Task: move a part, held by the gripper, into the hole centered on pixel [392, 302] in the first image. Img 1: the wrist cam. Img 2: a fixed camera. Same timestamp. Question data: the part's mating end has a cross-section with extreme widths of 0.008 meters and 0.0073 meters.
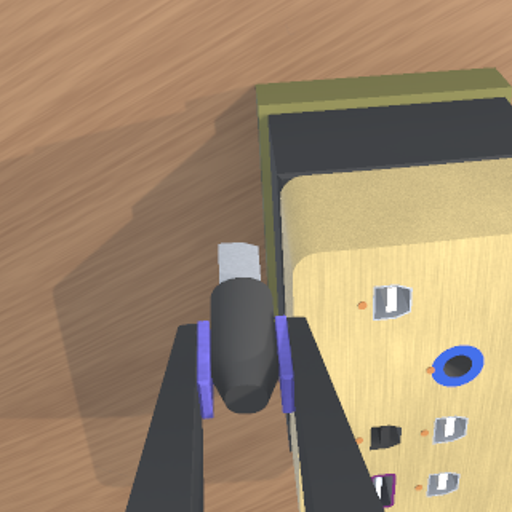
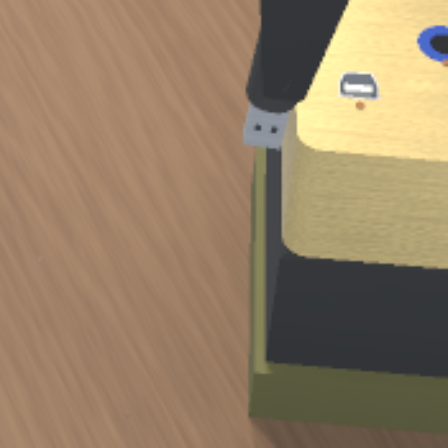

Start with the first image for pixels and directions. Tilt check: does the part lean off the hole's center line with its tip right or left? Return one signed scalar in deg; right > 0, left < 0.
1

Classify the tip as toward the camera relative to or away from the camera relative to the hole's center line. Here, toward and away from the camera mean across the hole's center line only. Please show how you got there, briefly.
The first image: tip at (239, 258), hole at (392, 302)
The second image: tip at (261, 135), hole at (358, 85)
Let g be the gap along the axis, d the offset away from the first image's camera, and s the offset to the right in the first image
s ≈ -28.6 mm
In the first image it looks -16.4 mm out along the axis: 0.62 g + 0.78 d + 0.1 s = -16.4
In the second image it looks -18.9 mm across the axis (right is positive): 0.96 d - 0.29 s = -18.9
Solving: g = 13.8 mm, d = -28.3 mm
=> toward

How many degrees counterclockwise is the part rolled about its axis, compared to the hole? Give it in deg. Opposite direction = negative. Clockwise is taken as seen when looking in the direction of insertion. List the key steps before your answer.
Across its tip, its midline runs from (220, 259) to (258, 257)
Matched to the hole, that would run from (220, 259) to (258, 257)
So it's rolled about 0°
=> 0

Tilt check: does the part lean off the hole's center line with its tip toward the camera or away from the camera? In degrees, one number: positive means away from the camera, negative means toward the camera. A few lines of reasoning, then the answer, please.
Tip at (239, 258)
30 mm back along its center line: (245, 372)
If it were straight, that would be at (245, 360)
The difference has a component of 12.0 px away from the camera
At about 4.73 px/mm, that's 12.0 / 4.73 = 2.5 mm
Its rear end leans asin(2.5 / 30) = 5° that way, so its tip points toward the camera
=> -5
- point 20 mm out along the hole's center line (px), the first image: (410, 359)
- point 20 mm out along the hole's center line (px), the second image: (369, 21)
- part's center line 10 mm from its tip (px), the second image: (269, 102)
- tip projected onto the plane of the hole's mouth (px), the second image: (255, 180)
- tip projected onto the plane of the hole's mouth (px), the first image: (237, 220)

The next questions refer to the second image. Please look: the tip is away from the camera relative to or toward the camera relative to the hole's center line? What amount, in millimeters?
35.2 mm toward

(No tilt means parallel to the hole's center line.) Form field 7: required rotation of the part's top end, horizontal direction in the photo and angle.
Left, 5°

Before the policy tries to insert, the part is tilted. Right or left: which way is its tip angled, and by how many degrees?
Left, 5 degrees
